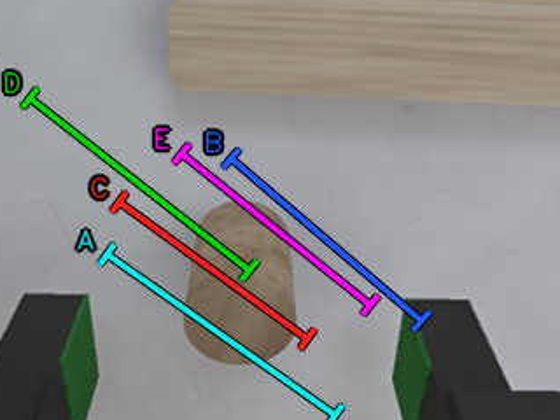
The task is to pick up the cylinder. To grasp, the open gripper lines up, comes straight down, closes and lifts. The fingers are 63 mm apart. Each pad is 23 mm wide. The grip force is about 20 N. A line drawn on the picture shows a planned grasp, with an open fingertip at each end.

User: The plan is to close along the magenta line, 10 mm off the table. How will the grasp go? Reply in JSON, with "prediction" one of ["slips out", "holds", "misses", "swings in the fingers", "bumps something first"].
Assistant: {"prediction": "holds"}
